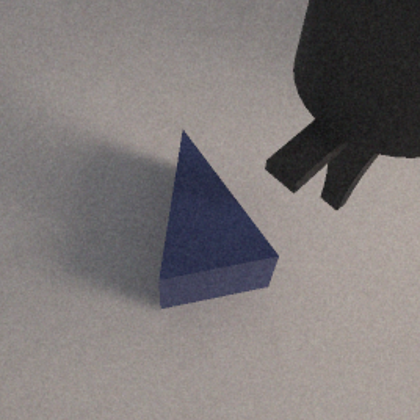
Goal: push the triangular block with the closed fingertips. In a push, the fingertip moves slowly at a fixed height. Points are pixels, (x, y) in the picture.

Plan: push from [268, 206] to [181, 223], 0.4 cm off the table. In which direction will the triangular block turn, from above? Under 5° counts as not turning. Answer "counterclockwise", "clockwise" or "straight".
counterclockwise

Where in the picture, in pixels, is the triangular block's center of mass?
[204, 234]
